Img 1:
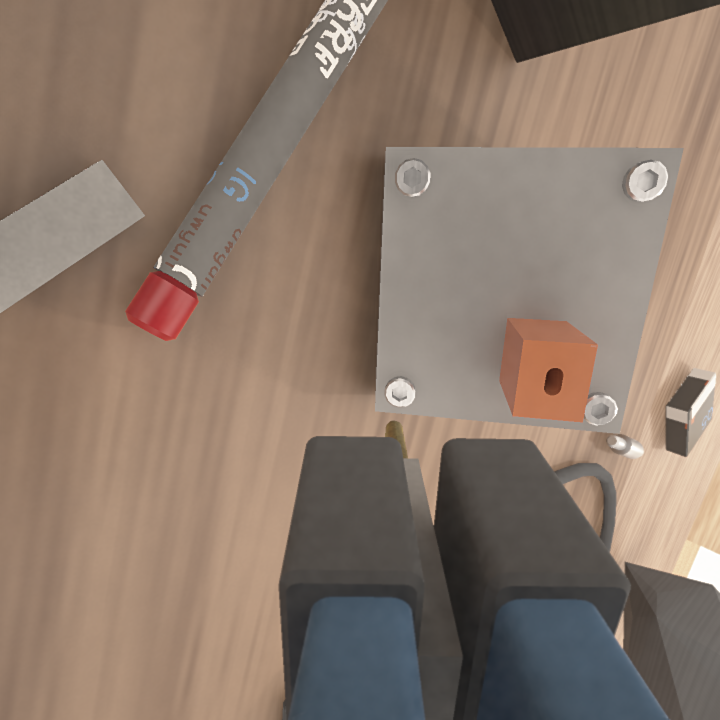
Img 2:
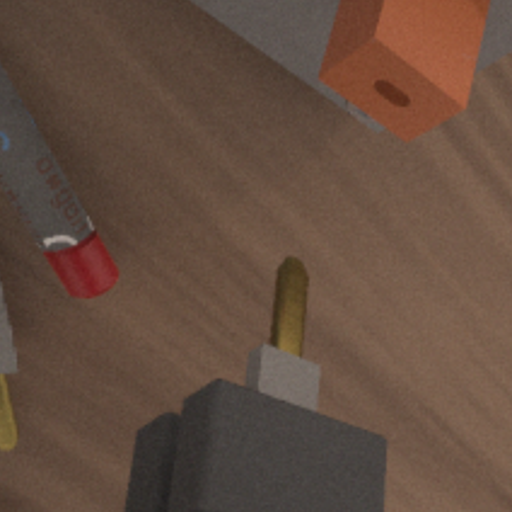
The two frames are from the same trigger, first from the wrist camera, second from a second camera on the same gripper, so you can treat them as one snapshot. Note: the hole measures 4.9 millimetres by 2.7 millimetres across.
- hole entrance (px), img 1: (553, 381)
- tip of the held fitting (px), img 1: (392, 427)
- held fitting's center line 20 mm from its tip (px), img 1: (405, 513)
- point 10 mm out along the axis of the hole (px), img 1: (569, 403)
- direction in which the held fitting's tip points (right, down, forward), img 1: [0.00, -0.38, 0.93]
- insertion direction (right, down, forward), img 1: [0.17, -0.30, 0.94]
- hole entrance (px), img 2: (391, 93)
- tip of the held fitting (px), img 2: (294, 260)
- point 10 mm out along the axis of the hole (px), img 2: (373, 165)
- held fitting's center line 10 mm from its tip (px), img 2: (288, 324)
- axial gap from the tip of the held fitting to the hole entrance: 11.8 mm
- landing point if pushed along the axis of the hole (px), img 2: (314, 187)
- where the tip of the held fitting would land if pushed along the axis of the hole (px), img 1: (399, 399)

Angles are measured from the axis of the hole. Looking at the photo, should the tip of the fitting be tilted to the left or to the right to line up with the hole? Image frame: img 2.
To the right.

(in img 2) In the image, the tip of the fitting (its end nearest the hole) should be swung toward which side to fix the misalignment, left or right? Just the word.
right

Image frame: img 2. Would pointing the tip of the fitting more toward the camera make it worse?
No

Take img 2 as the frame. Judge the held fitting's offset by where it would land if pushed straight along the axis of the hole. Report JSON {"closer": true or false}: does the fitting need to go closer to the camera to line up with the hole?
{"closer": true}

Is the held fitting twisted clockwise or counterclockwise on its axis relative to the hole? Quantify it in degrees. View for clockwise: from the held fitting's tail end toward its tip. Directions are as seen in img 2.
0°

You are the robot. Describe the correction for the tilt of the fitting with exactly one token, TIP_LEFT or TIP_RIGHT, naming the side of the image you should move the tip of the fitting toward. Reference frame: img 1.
TIP_RIGHT
